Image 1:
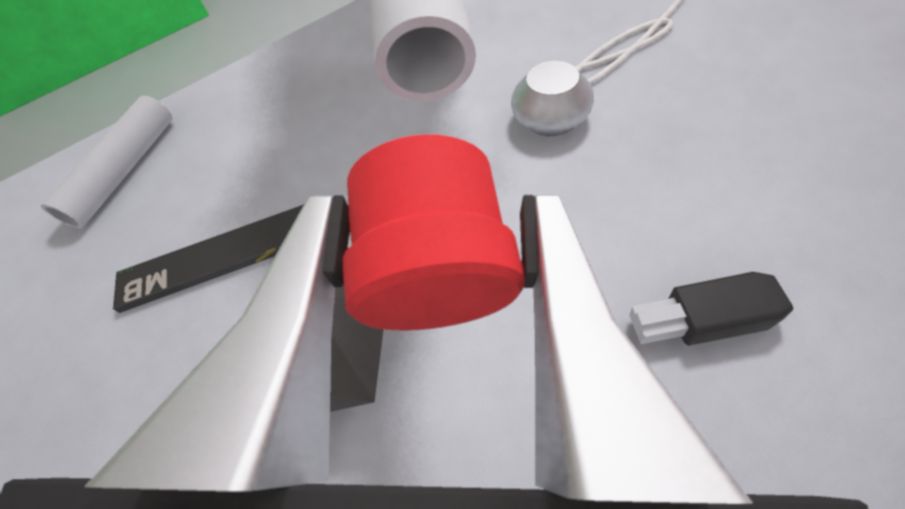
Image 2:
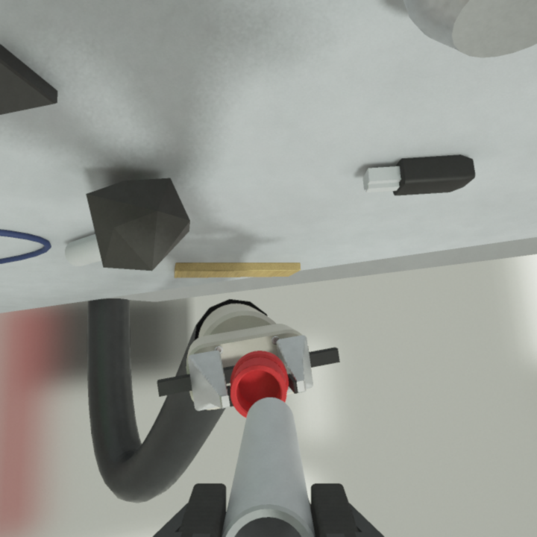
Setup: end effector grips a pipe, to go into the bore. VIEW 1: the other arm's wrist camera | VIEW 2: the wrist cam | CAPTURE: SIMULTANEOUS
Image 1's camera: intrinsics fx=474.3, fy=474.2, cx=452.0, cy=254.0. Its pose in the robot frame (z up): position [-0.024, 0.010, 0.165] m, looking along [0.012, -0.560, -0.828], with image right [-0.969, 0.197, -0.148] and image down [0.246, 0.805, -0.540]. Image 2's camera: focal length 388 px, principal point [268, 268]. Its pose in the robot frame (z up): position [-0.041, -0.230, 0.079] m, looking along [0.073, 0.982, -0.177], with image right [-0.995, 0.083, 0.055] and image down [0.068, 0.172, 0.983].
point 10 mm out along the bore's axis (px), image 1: [413, 134]
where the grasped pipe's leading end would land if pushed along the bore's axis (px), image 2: [270, 402]
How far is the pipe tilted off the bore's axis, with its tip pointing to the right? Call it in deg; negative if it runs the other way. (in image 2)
1
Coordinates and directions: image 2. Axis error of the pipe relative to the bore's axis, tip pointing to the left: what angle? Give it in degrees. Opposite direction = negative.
-1
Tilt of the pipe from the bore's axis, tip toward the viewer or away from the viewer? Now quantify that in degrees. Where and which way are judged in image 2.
away, 4°
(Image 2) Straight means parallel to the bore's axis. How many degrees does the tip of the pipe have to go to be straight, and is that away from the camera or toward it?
4°, toward the camera
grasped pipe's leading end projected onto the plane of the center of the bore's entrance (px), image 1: [442, 158]
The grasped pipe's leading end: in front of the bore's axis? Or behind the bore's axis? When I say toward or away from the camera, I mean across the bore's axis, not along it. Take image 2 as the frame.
behind
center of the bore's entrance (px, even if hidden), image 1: [419, 179]
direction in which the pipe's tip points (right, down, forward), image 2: [0.01, 0.07, 1.00]
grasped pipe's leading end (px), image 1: [426, 62]
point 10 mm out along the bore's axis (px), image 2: [258, 400]
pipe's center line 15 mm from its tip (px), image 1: [417, 11]
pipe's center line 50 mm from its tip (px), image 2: [269, 483]
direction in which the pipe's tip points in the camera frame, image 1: [0.15, 0.87, -0.47]
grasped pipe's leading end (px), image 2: [270, 422]
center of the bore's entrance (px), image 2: [258, 393]
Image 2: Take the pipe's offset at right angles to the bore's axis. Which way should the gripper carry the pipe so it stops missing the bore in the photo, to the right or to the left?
It should carry it to the left.
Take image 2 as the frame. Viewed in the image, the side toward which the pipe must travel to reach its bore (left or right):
Left
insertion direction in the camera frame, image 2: [0.00, 0.00, 1.00]
